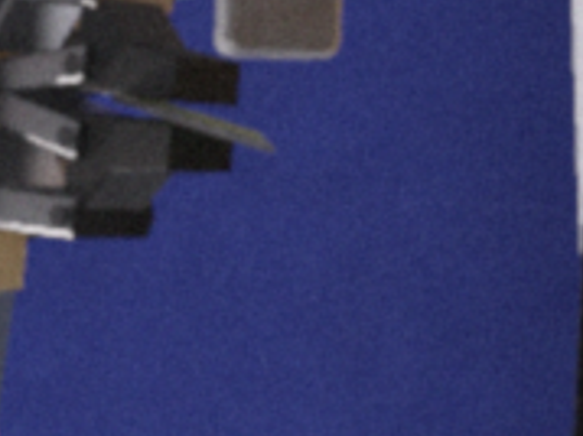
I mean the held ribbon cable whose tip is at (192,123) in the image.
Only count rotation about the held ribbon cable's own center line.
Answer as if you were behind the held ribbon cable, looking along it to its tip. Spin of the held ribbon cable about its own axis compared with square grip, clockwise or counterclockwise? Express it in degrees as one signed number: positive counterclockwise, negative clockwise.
+13
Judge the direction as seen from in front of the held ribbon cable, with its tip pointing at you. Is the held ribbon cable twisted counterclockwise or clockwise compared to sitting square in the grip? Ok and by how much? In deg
13° clockwise
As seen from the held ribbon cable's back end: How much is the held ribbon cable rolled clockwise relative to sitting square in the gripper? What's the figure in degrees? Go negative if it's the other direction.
-13
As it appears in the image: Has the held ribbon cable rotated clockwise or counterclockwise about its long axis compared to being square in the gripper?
Clockwise
